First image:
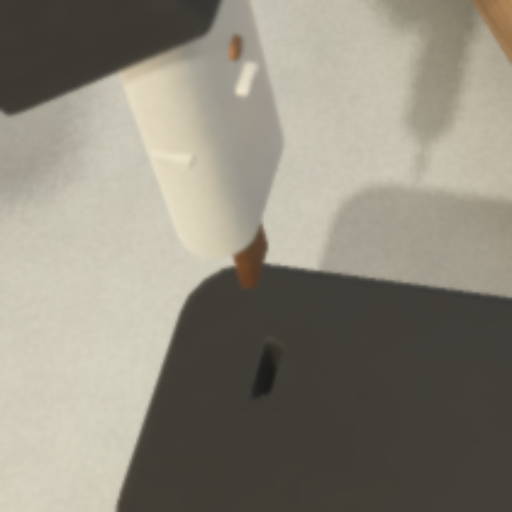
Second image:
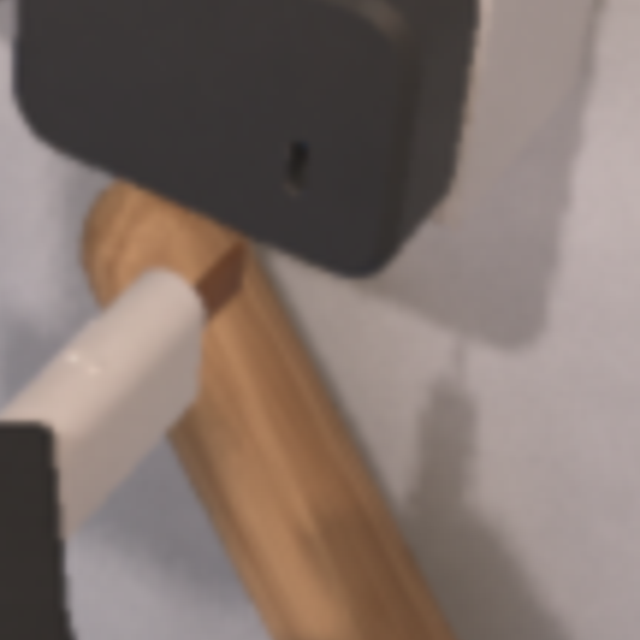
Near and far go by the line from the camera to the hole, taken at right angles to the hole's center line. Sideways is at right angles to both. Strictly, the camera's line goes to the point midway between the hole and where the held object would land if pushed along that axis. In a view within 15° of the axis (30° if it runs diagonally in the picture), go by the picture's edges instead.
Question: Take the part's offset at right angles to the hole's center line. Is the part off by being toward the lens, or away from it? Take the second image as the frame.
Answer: Away from the lens, 3 mm.
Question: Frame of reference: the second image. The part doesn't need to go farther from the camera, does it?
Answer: No, it doesn't.
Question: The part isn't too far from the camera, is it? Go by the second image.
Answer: Yes, it is.
